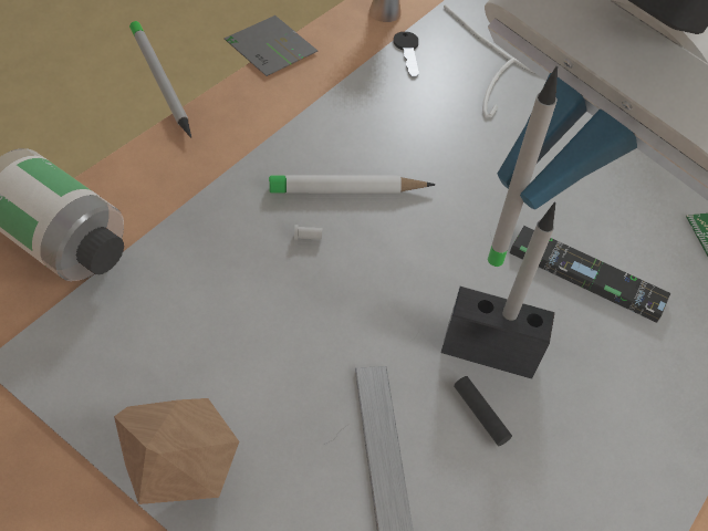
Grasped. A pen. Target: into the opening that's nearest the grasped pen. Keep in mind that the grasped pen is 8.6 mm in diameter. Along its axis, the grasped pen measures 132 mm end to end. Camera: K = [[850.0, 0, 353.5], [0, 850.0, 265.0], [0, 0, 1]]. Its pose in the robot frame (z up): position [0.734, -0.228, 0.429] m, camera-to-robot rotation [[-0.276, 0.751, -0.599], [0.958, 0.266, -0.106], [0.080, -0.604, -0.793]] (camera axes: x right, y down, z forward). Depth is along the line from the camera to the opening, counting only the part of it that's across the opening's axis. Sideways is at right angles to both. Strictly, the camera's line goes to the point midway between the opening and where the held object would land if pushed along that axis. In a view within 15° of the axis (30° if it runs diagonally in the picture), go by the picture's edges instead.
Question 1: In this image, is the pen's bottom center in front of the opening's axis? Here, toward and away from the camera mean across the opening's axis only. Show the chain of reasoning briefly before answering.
Bottom at [495, 261], opening at [485, 306]
Gap along the axis ≈ 43.4 mm
Pushed straight in, it lands at [479, 307]
Its miss has a component of 3.5 px toward the viewer
Scale that way ≈ 1.42 px/mm
Offset = 3.5 / 1.42 = 2.5 mm
Answer: yes
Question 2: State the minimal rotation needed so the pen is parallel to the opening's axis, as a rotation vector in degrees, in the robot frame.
[-1, -2, 0]
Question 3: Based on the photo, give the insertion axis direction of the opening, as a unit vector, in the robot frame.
[0.00, 0.00, -1.00]
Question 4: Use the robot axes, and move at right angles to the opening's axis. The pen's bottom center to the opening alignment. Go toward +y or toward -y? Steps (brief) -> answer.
Move to the right ≈ 3.3 mm, along [0.08, 1.00, 0.00]
Move away from the viewer ≈ 2.4 mm, along [-1.00, 0.08, 0.00]
y: 3.3 × 1.0 + 2.4 × 0.08 = 3.5 mm
Answer: +y
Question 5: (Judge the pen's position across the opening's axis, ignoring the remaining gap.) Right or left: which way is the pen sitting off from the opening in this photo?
left
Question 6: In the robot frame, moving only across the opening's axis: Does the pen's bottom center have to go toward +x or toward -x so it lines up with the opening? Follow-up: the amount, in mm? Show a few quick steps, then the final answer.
Move to the right ≈ 3.3 mm, along [0.08, 1.00, 0.00]
Move away from the viewer ≈ 2.4 mm, along [-1.00, 0.08, 0.00]
x: 3.3 × 0.08 + 2.4 × -1.0 = -2.1 mm
Answer: -x, 2.1 mm
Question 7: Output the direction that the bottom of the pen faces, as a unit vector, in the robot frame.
[-0.04, 0.02, -1.00]
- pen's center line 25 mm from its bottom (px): [504, 231]
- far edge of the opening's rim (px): [487, 300]
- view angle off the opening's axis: 37°
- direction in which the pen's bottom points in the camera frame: [-0.05, 0.58, 0.82]
